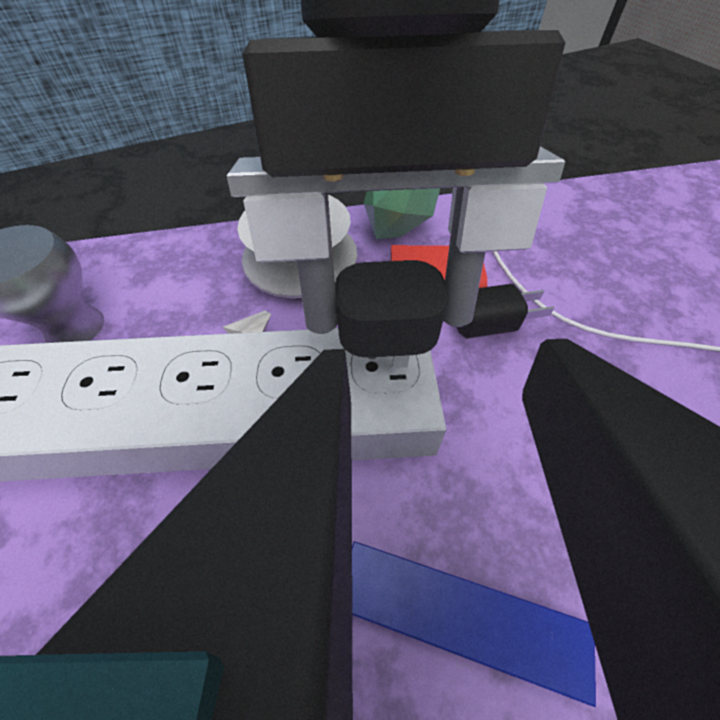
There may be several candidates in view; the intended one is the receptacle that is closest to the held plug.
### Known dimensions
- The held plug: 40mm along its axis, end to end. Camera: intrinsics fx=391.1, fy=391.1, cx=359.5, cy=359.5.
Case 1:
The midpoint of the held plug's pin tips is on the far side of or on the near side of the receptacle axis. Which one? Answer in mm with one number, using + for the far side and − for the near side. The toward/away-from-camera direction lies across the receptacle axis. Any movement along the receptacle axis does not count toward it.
-2
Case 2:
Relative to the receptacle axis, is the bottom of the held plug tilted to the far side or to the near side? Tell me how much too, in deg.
0 deg
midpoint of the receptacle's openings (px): [384, 365]
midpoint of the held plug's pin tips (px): [386, 354]
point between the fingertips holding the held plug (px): [389, 324]
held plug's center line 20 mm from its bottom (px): [388, 324]
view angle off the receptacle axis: 34 deg
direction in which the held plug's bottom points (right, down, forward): [0.01, 0.57, 0.82]
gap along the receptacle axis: 11 mm
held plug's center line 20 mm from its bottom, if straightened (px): [388, 324]
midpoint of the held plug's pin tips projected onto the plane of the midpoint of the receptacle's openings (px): [384, 369]
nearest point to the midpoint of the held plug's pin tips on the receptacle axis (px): [386, 351]
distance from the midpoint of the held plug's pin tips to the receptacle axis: 2 mm
